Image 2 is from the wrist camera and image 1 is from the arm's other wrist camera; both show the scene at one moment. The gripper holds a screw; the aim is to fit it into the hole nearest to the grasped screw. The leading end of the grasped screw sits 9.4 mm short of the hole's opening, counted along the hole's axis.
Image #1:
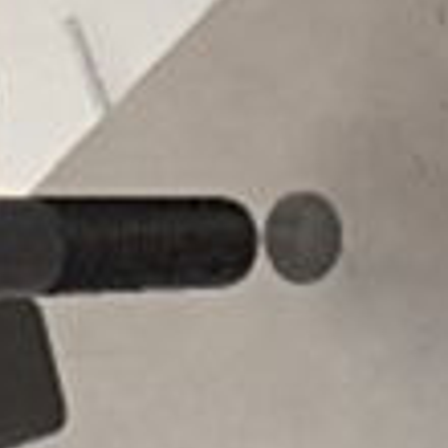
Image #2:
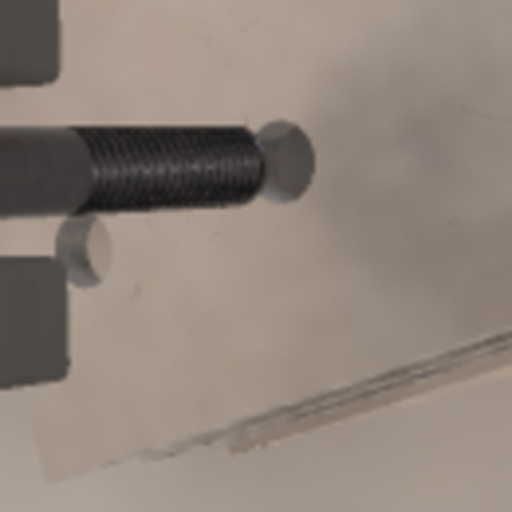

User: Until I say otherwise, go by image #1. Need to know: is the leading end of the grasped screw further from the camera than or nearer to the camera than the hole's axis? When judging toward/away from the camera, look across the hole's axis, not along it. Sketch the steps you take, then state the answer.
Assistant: Image #1: tip at [224, 242], hole at [302, 237]
Image #2: tip at [237, 166], hole at [280, 162]
Let g be the gap along the axis, d the offset away from image #1's camera, and s the offset downward in image #1
s ≈ 0.2 mm
In image #1 it looks 6.6 mm out along the axis: 0.56 g + 0.83 d = 6.6
In image #2 it looks 4.1 mm out along the axis: 0.58 g - 0.78 d - 0.23 s = 4.1
Solving: g = 9.4 mm, d = 1.6 mm
Answer: further

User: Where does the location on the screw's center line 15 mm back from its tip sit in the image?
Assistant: [112, 244]

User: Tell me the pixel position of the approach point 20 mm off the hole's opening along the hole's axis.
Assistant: [162, 241]

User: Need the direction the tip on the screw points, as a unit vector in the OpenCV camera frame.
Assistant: [0.64, -0.06, 0.76]

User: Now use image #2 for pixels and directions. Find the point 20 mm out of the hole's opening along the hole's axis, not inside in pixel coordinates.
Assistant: [153, 165]

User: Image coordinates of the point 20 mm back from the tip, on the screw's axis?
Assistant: [99, 170]

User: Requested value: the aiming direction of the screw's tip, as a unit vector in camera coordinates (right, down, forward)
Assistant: [0.65, -0.06, 0.76]

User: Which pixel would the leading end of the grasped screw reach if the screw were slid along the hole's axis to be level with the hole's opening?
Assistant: [293, 164]

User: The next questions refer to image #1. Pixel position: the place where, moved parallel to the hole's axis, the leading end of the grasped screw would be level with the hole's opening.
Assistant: [287, 240]
